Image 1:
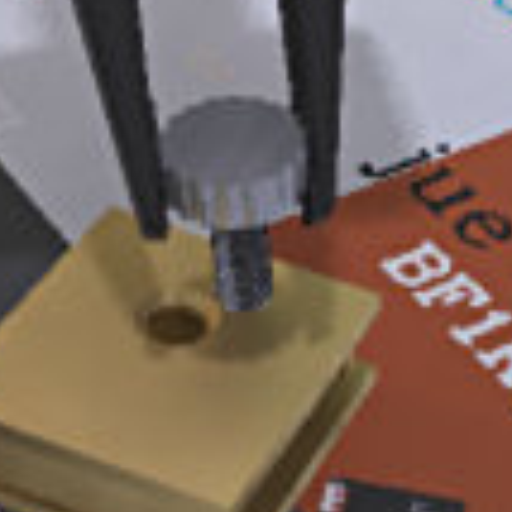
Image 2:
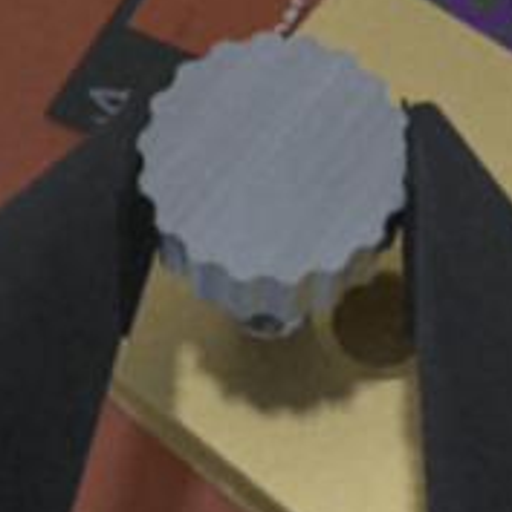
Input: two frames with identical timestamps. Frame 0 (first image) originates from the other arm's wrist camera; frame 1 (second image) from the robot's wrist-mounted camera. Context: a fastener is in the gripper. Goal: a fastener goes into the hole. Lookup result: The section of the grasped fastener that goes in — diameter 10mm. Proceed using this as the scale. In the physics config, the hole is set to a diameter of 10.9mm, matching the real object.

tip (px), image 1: (245,295)
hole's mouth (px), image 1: (177,316)
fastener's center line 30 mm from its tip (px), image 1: (232,157)
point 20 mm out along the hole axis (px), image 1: (173,226)
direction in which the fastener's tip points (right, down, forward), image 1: [0.03, 0.71, 0.70]
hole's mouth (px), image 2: (380,310)
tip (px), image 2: (269,293)
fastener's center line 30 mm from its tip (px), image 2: (275,167)
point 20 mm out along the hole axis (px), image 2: (383,239)
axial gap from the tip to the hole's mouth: 3.8 mm
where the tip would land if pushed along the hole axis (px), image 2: (271,305)
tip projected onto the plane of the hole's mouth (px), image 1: (245,311)

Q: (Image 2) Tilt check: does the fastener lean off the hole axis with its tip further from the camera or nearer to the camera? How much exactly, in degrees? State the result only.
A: nearer, 1°

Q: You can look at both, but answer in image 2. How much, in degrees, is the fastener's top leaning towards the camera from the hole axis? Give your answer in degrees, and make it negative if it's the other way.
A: -1

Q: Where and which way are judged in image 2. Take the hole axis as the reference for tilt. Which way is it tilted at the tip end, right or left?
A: left

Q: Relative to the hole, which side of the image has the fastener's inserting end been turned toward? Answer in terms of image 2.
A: Left

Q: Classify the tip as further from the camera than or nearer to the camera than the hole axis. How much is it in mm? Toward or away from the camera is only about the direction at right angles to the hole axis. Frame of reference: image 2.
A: further, 1.4 mm

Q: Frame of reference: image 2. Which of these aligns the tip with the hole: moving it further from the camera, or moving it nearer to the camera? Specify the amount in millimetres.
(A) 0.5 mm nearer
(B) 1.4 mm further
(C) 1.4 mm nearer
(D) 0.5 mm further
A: C

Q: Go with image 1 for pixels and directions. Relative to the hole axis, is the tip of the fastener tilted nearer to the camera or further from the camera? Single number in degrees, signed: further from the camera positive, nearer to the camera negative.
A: 1
